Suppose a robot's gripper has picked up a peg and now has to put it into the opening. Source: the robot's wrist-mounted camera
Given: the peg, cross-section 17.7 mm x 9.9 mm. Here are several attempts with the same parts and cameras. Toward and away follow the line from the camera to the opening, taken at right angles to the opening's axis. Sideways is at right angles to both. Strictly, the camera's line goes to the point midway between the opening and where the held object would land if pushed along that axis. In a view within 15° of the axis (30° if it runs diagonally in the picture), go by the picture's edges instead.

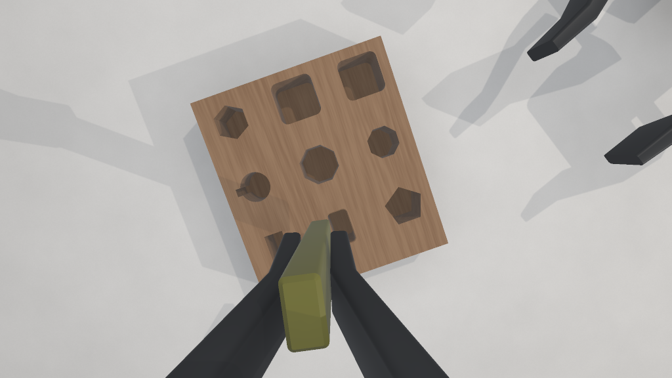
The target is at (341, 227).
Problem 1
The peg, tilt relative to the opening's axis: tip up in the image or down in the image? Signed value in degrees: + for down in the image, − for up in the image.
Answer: 3

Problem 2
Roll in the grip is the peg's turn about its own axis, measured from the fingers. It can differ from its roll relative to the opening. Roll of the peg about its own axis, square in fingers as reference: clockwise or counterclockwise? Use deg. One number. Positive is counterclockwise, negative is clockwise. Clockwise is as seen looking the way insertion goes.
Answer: 6

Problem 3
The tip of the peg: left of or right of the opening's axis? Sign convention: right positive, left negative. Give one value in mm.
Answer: -10.5

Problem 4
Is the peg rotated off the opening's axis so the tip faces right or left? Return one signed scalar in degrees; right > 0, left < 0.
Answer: 1
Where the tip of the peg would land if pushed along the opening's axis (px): (322, 231)
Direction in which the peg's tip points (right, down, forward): [0.00, -0.04, 1.00]

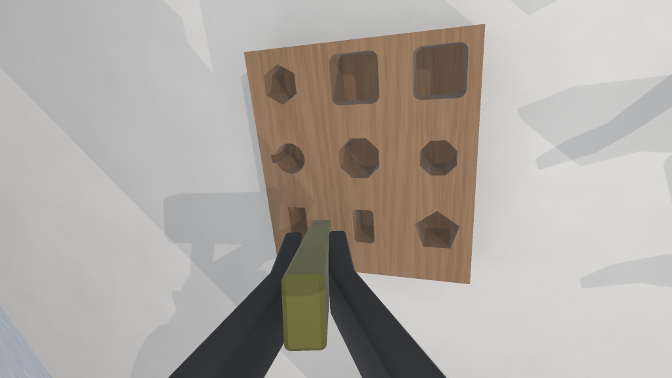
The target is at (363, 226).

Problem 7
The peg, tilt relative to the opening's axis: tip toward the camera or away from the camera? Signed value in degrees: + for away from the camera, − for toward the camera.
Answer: 25

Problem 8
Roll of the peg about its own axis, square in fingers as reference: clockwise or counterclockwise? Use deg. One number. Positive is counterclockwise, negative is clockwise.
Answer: 0

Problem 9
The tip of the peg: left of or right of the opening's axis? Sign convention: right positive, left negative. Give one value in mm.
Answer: -15.4

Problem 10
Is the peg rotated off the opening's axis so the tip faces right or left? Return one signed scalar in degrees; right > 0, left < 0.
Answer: -6
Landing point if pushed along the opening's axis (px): (328, 228)
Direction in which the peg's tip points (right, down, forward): [0.00, -0.04, 1.00]

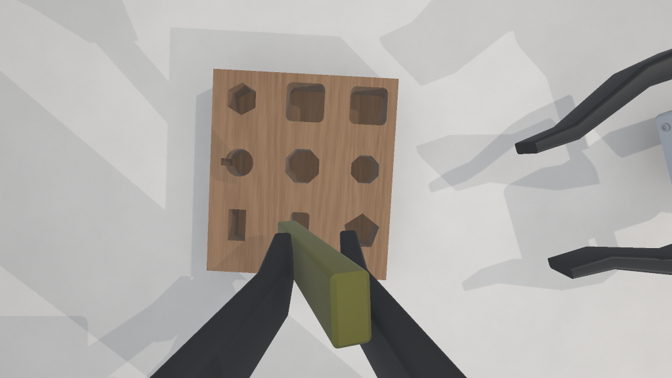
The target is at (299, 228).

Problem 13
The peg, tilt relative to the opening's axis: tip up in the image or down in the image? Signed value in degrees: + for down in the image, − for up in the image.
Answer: 1

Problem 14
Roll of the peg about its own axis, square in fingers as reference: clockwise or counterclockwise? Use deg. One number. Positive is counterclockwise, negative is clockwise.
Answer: 0

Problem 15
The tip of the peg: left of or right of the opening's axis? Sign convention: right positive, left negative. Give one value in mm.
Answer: -2.9

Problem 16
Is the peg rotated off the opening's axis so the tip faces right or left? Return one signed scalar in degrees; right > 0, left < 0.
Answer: -17
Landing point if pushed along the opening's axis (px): (294, 228)
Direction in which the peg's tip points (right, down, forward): [-0.29, -0.03, 0.96]

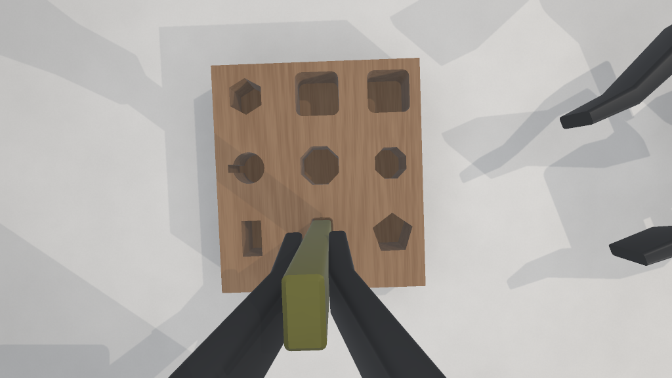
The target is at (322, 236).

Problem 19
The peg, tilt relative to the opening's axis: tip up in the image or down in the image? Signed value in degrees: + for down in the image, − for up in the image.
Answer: 0

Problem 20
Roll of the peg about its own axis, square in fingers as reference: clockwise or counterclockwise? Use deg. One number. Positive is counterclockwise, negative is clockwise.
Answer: 0

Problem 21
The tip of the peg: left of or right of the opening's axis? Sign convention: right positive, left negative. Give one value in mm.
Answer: 0.0

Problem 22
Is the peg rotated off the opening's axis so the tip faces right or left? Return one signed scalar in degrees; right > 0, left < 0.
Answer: 0
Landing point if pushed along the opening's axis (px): (322, 236)
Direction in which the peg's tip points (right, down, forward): [0.00, -0.04, 1.00]

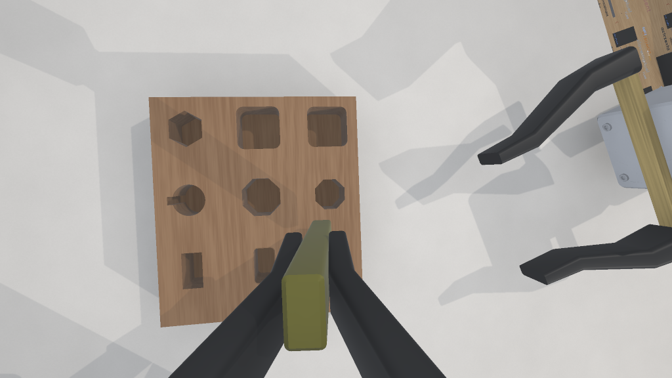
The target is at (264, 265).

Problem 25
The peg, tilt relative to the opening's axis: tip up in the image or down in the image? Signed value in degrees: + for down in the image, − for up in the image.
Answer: -1

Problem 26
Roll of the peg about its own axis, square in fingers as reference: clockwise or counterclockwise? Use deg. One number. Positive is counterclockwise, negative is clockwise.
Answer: 0

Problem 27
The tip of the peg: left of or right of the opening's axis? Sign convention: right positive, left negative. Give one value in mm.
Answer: 30.2

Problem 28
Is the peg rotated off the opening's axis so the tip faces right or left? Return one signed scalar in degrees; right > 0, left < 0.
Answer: 8
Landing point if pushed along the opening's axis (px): (320, 233)
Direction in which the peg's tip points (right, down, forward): [0.00, -0.04, 1.00]

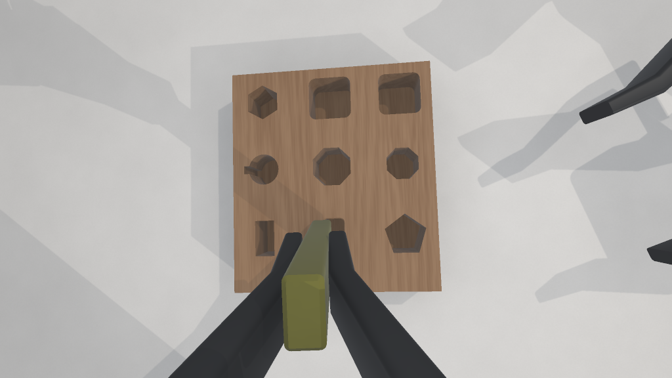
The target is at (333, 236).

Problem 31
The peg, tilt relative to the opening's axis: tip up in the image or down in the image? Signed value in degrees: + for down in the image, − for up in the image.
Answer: -6

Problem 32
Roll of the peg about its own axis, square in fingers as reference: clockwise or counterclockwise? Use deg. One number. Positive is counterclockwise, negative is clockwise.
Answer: 0

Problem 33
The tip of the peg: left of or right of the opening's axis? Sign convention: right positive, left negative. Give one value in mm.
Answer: -5.9

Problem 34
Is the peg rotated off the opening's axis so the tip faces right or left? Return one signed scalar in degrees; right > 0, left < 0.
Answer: -6
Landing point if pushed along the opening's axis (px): (322, 236)
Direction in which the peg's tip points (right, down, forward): [0.00, -0.04, 1.00]

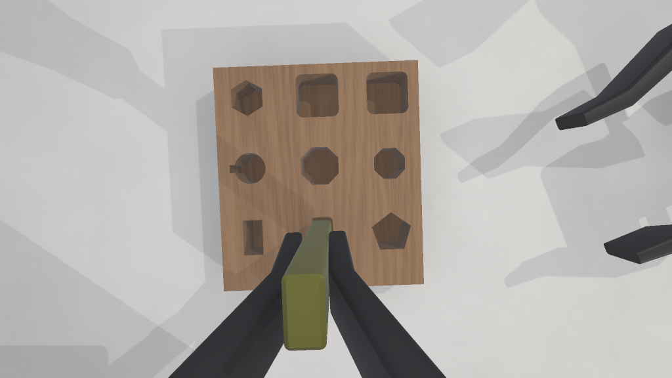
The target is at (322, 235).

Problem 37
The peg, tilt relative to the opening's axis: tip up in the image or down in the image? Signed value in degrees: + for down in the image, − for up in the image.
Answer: 0

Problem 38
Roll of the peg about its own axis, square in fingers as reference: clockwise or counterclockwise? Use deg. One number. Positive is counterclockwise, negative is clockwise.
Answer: 0

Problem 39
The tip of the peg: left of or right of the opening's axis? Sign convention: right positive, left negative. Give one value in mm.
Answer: 0.1

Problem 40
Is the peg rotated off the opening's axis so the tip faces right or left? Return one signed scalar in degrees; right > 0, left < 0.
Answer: 0
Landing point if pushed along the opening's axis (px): (322, 235)
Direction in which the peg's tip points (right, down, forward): [0.00, -0.04, 1.00]

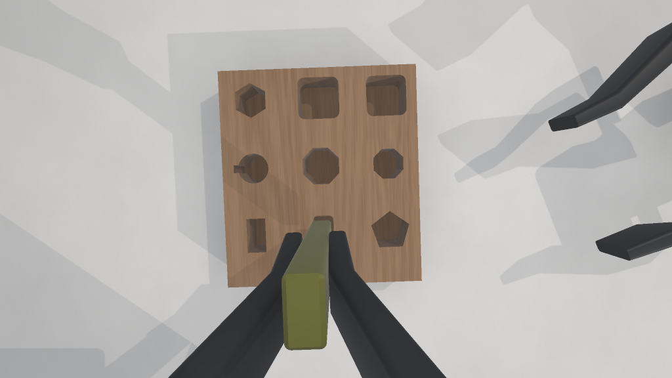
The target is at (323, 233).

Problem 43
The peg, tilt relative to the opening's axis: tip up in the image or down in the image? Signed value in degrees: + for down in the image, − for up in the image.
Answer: 0

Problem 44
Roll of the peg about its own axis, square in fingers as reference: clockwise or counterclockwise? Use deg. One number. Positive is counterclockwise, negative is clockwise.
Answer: 0

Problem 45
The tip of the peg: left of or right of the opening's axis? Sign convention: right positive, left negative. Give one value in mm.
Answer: -0.3

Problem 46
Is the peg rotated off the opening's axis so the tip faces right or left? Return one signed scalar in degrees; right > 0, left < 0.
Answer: 0
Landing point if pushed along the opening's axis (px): (322, 233)
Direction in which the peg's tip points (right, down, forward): [0.00, -0.03, 1.00]
